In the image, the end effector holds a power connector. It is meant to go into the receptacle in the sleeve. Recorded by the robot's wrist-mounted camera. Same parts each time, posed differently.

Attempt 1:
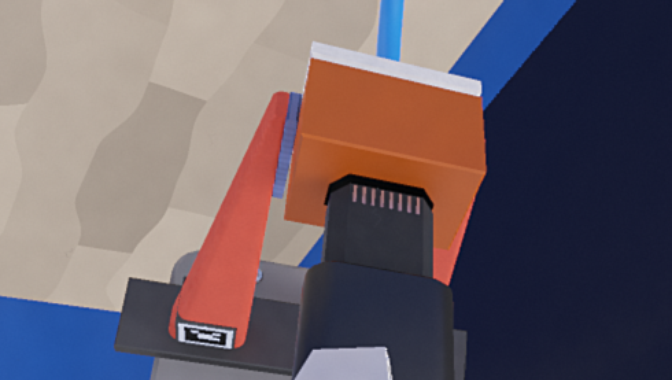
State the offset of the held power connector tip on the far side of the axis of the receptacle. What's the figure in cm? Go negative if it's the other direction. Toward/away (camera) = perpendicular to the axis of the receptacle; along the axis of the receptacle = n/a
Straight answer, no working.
0.0
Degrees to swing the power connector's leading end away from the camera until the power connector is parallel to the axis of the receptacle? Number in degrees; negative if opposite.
0
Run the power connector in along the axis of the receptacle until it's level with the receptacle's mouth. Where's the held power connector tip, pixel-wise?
(381, 198)

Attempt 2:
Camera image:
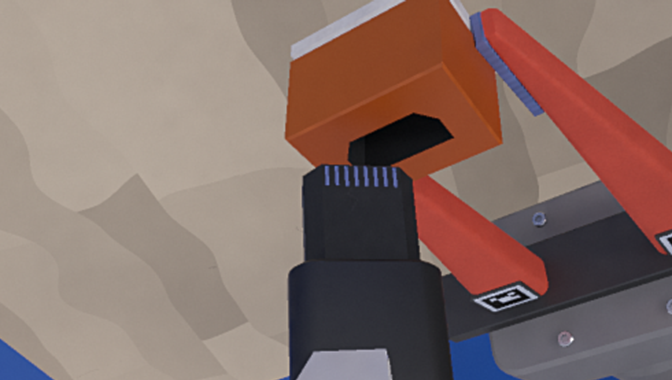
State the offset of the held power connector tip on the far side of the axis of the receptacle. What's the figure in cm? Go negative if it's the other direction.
-0.1
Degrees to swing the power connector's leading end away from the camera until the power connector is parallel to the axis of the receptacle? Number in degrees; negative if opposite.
+6
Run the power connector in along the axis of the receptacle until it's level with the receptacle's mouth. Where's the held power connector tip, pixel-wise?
(358, 138)

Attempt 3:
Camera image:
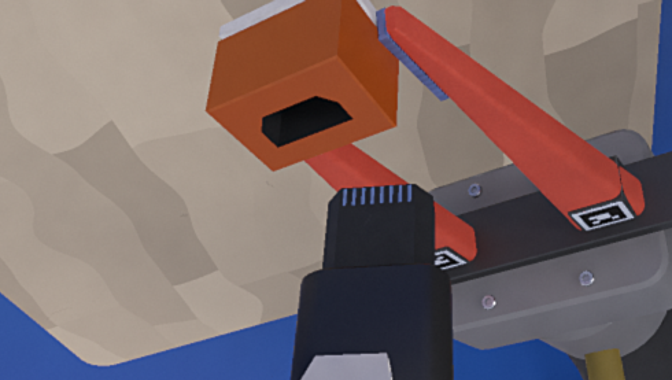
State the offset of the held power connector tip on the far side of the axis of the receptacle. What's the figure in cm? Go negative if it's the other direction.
-1.2
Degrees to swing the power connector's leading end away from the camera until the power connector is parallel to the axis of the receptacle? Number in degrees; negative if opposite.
-6
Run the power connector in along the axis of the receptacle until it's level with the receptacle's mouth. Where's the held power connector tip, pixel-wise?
(386, 84)

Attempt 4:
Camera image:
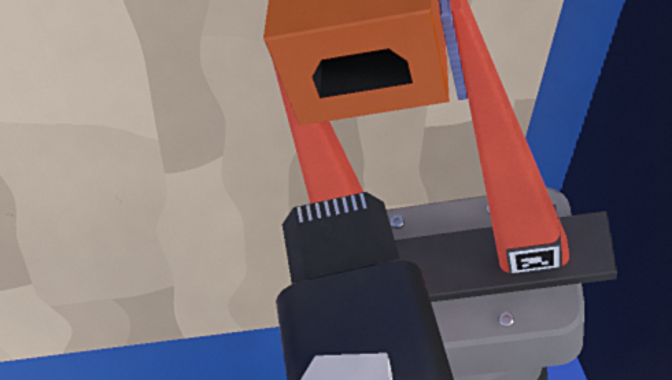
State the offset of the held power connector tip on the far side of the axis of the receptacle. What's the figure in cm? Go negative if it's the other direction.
+0.5
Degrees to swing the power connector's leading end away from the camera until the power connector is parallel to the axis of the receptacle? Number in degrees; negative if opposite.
-5
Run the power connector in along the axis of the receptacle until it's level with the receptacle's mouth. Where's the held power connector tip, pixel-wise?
(339, 95)

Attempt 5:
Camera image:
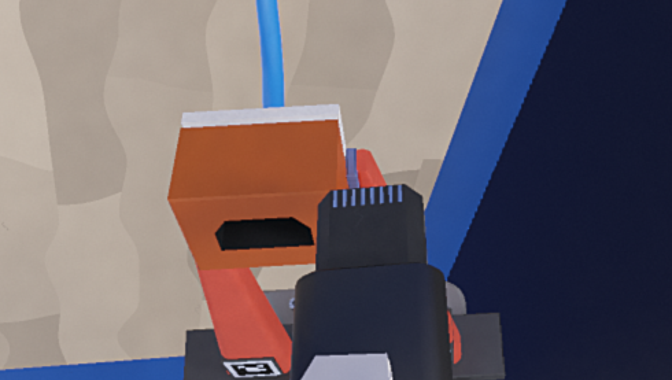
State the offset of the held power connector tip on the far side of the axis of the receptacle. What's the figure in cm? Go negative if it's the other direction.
-1.9
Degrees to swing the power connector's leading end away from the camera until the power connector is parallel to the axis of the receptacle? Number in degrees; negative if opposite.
0
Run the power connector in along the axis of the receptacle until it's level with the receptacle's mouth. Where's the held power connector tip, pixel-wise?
(370, 167)

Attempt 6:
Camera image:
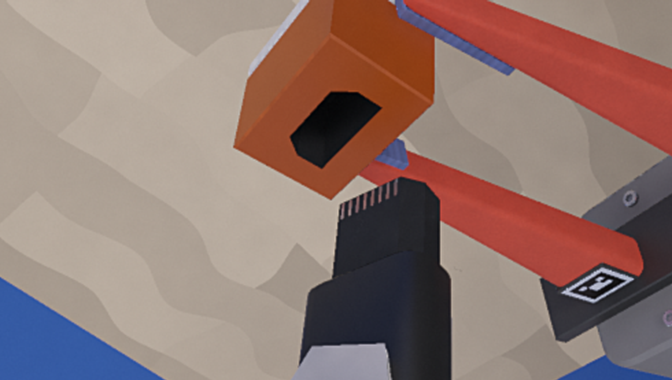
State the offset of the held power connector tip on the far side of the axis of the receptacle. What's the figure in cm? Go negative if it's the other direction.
+0.4
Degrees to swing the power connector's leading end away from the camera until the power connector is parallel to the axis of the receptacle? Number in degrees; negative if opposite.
-1
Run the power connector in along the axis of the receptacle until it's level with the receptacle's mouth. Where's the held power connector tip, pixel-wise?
(385, 152)

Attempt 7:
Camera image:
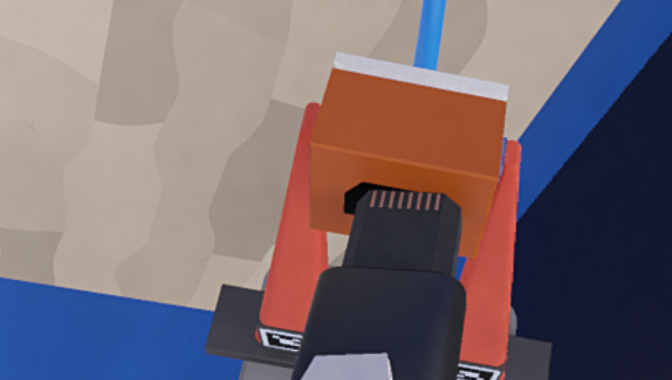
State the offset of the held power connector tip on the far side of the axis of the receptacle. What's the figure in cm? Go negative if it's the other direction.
-0.1
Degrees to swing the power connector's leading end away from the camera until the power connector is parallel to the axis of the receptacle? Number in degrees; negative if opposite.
0
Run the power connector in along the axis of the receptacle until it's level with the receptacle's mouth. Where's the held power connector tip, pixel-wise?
(409, 206)

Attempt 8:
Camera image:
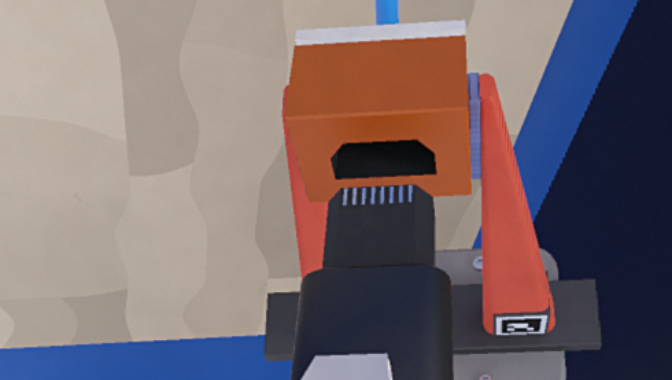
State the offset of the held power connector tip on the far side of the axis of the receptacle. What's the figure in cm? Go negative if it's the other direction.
0.0
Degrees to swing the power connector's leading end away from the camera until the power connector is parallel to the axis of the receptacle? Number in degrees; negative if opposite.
0
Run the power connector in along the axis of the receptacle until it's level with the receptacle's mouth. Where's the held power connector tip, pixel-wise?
(383, 159)
